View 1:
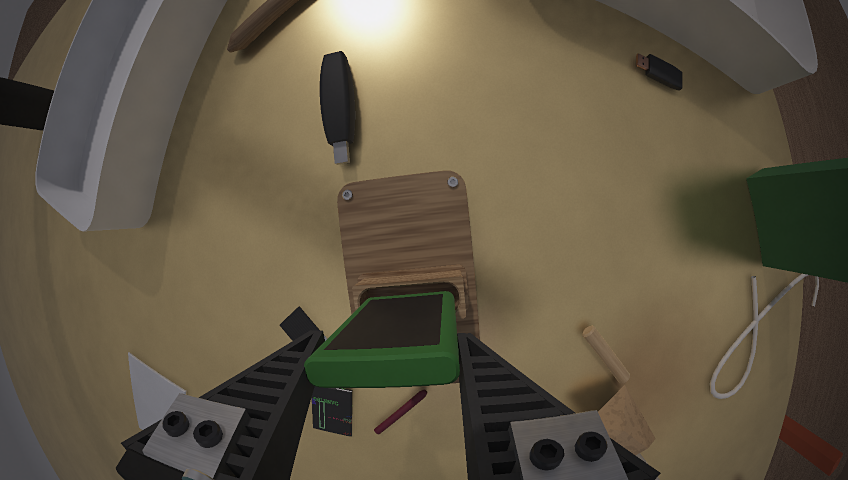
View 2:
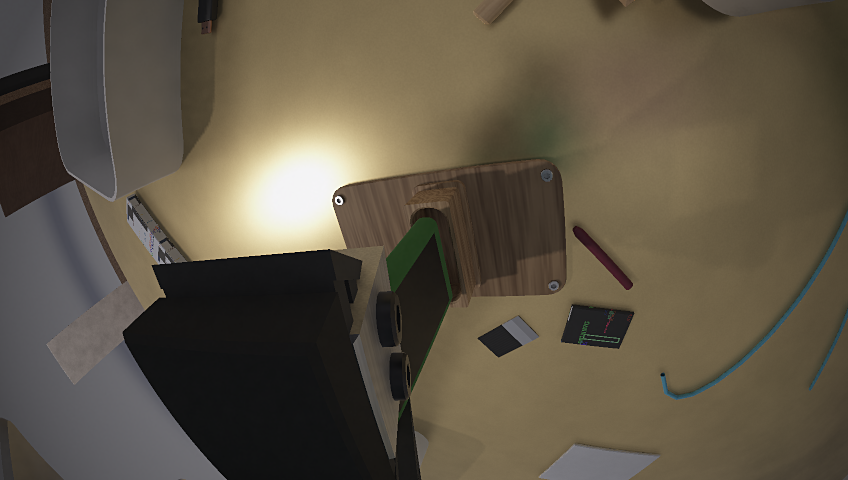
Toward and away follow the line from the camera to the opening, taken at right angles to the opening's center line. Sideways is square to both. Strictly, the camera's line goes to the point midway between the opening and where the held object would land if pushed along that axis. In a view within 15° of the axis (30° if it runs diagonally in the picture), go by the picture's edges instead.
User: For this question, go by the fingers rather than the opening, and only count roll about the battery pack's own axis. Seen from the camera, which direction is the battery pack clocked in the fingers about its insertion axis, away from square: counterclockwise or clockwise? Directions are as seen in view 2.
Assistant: counterclockwise
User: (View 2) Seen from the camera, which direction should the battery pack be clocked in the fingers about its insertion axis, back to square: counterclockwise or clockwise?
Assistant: clockwise
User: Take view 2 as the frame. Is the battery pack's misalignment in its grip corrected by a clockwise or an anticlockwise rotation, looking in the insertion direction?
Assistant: Clockwise
